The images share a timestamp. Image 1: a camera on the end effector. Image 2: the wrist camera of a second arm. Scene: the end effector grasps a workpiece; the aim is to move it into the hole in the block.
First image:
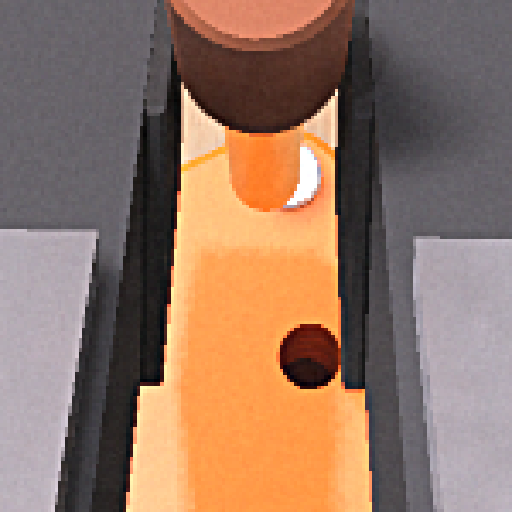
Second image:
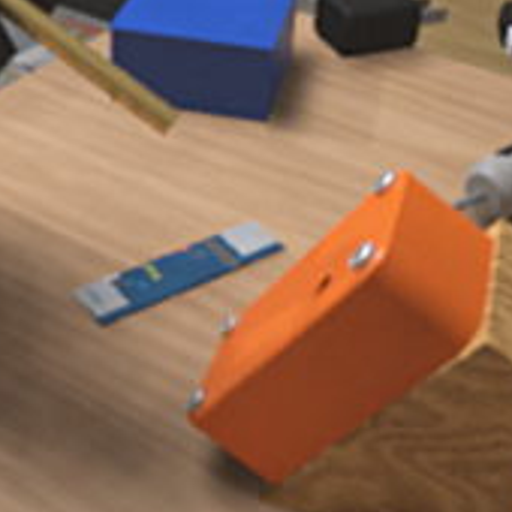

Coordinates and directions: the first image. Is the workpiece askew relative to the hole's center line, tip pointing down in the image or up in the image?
up

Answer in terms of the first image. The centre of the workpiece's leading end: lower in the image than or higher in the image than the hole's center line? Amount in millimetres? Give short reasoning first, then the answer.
Tip at (265, 174), hole at (310, 356)
Gap along the axis ≈ 43.7 mm
Pushed straight in, it lands at (261, 278)
Its miss has a component of 77.7 px up in the image
Scale that way ≈ 11.37 px/mm
Offset = 77.7 / 11.37 = 6.8 mm
Final answer: higher, 6.8 mm

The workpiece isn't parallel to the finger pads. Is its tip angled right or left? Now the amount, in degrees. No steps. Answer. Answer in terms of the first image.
right, 1 degree
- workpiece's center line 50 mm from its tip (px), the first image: (261, 40)
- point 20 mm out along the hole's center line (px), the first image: (316, 320)
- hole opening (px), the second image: (322, 286)
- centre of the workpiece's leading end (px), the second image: (172, 125)
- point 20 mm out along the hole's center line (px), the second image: (244, 226)
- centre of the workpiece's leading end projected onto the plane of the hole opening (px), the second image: (348, 261)

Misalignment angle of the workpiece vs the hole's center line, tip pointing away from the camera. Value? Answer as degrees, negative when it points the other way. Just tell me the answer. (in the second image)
-4

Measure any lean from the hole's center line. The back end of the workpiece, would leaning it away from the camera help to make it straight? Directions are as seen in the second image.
No
